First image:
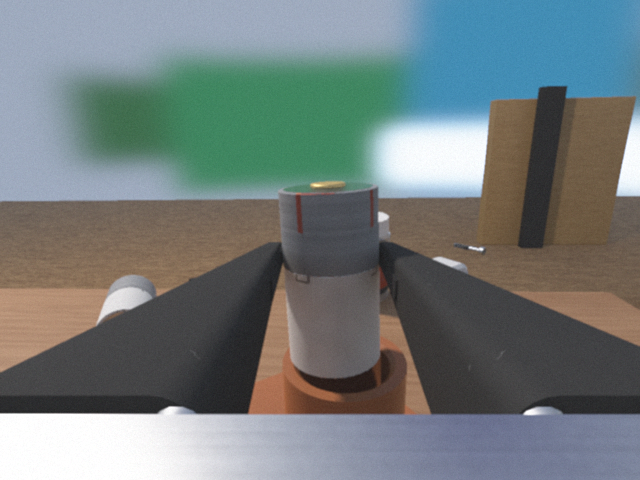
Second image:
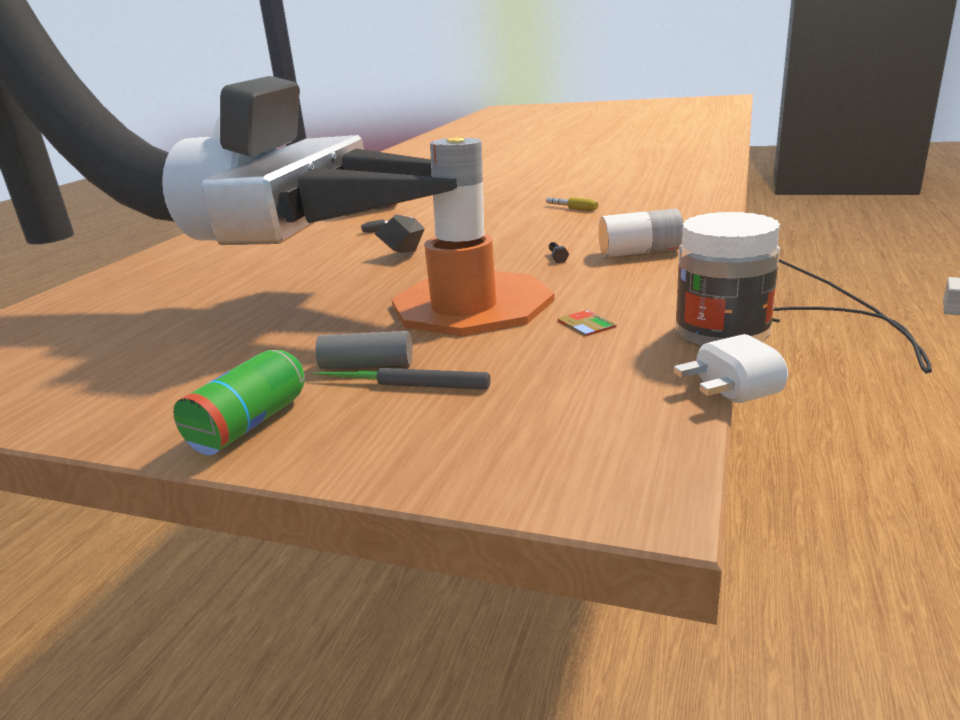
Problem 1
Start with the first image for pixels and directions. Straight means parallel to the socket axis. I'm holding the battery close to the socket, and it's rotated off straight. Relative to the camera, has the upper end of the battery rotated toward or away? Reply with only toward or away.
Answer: away
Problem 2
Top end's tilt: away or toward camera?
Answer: away
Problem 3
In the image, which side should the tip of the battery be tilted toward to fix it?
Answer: Left
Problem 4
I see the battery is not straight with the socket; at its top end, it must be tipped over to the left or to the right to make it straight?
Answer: It must be tipped to the right.
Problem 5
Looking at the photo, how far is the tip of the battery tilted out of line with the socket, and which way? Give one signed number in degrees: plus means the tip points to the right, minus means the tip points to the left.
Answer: 2°
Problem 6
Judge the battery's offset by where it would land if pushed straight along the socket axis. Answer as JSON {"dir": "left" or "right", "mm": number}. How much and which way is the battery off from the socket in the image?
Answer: {"dir": "left", "mm": 3.4}
